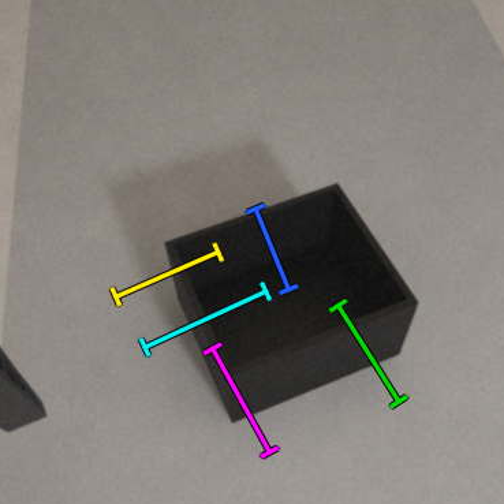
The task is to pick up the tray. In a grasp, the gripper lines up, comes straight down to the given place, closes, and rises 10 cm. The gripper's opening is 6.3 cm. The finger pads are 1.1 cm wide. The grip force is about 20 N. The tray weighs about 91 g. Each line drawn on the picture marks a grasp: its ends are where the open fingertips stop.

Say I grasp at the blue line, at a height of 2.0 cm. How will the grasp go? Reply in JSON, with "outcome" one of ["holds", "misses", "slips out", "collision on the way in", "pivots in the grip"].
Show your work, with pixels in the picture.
Open fingertips: (255, 208) and (288, 289)
Way in: clear.
The fingers overlap it by 3.5 cm from their tips.
Width at the pads: 0.4 cm
Once gripped, the pads press on it head-on.
Weight: about 91 g
Center of mass: (285, 305), 4.3 cm horizontally from the middle of where it's gripped
The pads can hold that.
Answer: {"outcome": "holds"}
